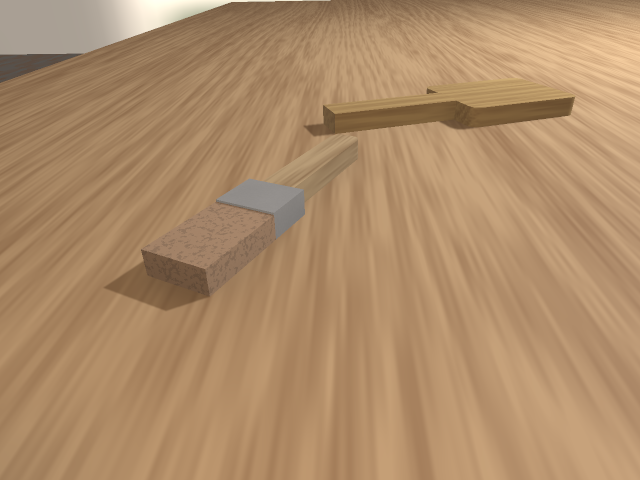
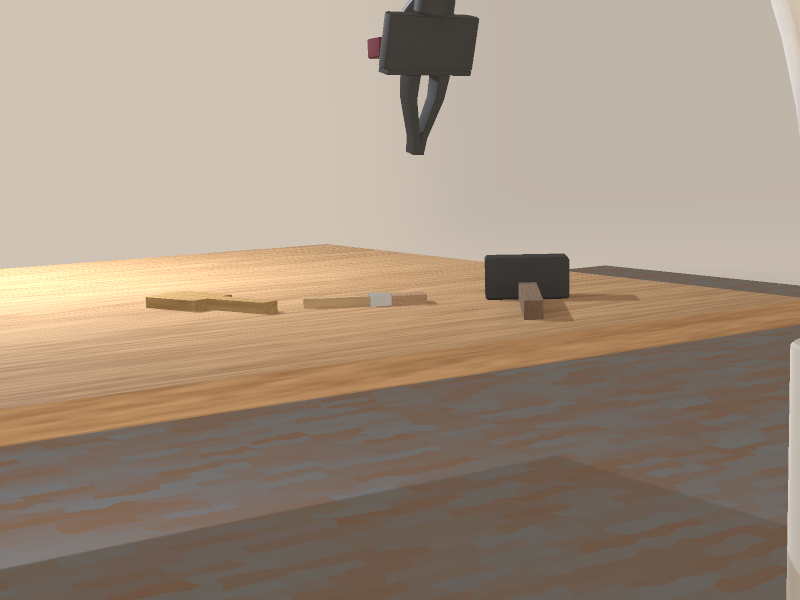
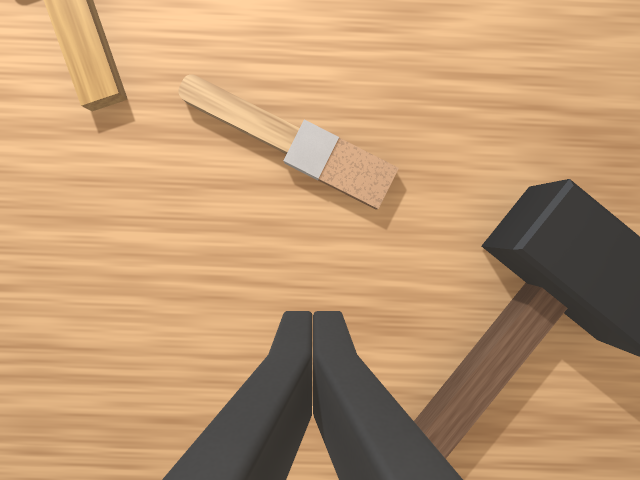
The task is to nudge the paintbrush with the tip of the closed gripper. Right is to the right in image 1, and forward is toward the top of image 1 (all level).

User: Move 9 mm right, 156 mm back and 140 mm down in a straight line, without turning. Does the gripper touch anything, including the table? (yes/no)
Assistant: yes
